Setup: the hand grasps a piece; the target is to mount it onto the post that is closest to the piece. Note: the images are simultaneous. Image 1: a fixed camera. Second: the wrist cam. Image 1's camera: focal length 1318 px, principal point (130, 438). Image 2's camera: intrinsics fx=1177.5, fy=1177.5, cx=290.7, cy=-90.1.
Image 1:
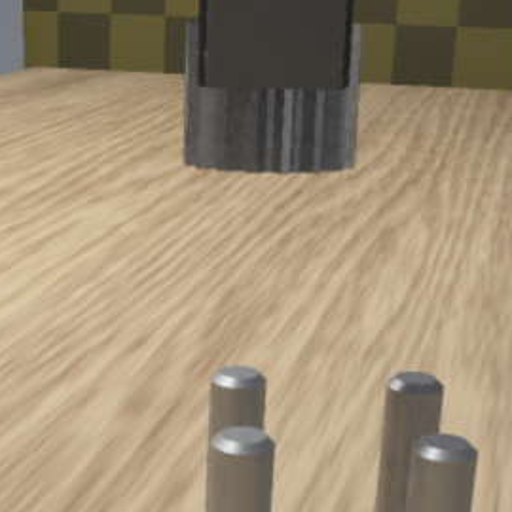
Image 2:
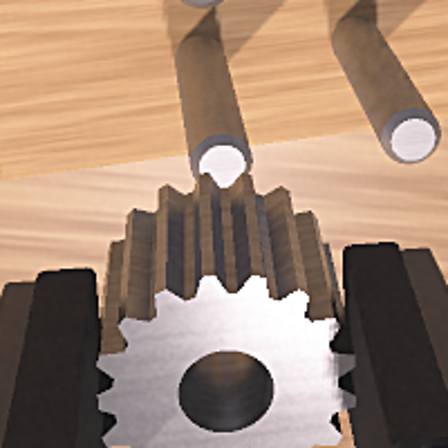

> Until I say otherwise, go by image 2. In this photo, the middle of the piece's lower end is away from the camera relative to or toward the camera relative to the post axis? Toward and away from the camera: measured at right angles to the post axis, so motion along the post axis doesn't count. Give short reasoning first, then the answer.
Image 2: leading end at (219, 274), post at (222, 166)
Image 1: leading end at (268, 164), post at (239, 371)
Let g be the gap along the axis, d the offset away from image 2's camera, and s the offset to the right in image 2
s ≈ -3.4 mm
In image 2 it looks 13.8 mm out along the axis: 0.46 g + 0.89 d + 0.02 s = 13.8
In image 1 it looks 37.0 mm out along the axis: 0.95 g - 0.04 d - 0.31 s = 37.0
Solving: g = 37.7 mm, d = -3.9 mm
Final answer: toward

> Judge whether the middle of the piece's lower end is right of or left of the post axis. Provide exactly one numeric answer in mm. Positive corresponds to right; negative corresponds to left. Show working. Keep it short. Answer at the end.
Leading end at (219, 274), post at (222, 166)
Gap along the axis ≈ 37.7 mm
Pushed straight on, it lands at (198, 150)
Its miss has a component of 20.7 px left
Scale that way ≈ 6.07 px/mm
Offset = 20.7 / 6.07 = 3.4 mm
Final answer: -3.4

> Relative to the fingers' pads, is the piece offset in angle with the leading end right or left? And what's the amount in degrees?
0 degrees

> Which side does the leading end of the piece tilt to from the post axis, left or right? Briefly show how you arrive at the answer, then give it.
Leading end at (219, 274)
20 mm back along its center line: (225, 369)
If it were straight, that would be at (235, 366)
The difference has a component of 10.6 px left
At about 8.53 px/mm, that's 10.6 / 8.53 = 1.2 mm
Its rear end leans asin(1.2 / 20) = 3° that way, so its leading end points right
Final answer: right

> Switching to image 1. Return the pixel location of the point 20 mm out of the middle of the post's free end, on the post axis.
(244, 266)

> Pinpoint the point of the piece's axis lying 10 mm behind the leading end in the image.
(270, 106)

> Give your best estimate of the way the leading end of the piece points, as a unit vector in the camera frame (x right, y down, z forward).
[-0.01, 0.95, 0.30]

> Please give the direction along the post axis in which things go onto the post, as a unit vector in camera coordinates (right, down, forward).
[-0.02, 0.93, 0.36]

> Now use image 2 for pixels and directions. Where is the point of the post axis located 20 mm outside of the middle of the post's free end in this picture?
(235, 227)

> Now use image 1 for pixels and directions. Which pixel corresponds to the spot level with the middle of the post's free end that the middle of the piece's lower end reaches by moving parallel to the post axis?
(257, 366)

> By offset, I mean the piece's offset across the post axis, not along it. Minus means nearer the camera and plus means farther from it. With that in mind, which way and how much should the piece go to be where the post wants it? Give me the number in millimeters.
-3.9 mm

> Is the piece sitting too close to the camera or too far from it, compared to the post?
Too far
